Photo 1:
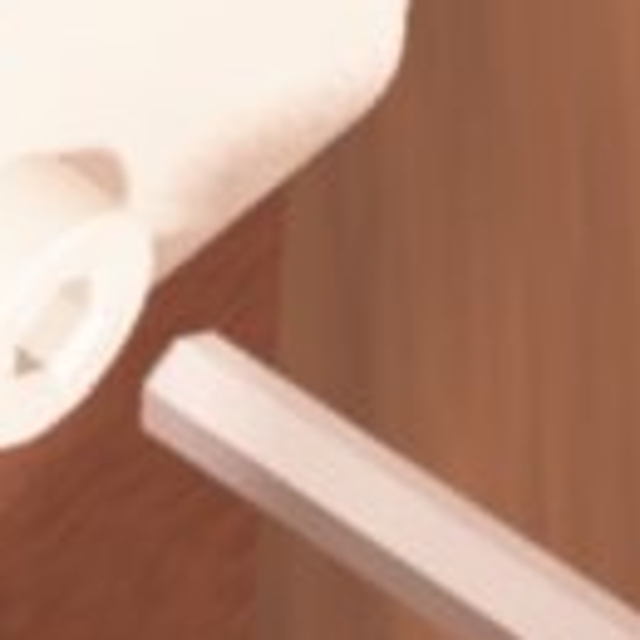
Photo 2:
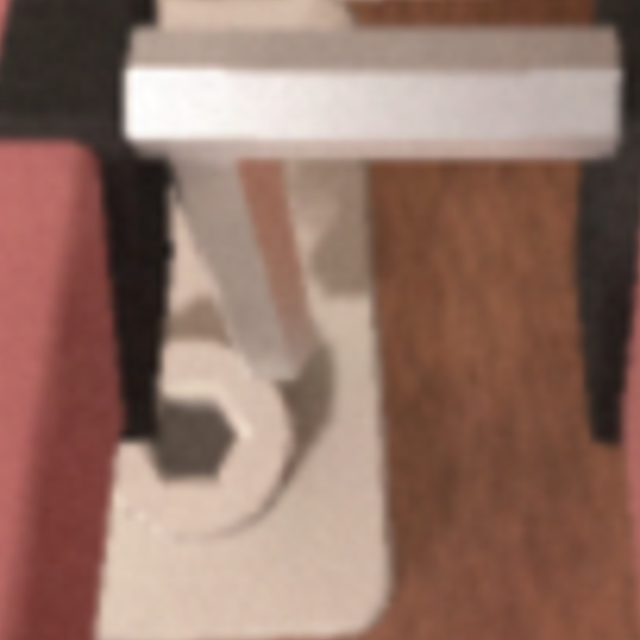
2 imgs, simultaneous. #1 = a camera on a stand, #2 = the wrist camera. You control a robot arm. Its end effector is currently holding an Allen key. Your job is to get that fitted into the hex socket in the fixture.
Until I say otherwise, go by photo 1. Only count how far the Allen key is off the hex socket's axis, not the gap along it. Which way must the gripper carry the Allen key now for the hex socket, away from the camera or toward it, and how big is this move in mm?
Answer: Toward the camera, 10.1 mm.
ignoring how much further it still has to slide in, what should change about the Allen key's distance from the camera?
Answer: make it closer
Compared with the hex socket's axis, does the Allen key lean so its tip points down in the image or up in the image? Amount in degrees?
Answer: 2 deg down
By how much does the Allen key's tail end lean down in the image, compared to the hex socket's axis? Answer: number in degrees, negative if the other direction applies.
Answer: -2
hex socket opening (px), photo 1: (62, 334)
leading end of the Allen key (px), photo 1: (171, 375)
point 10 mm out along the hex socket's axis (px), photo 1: (183, 422)
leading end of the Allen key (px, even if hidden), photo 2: (274, 343)
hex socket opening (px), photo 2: (191, 434)
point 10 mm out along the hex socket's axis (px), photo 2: (181, 417)
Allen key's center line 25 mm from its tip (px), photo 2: (253, 272)
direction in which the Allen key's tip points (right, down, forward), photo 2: [0.02, 0.46, 0.89]
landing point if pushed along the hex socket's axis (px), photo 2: (276, 350)
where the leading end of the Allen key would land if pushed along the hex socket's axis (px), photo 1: (134, 349)
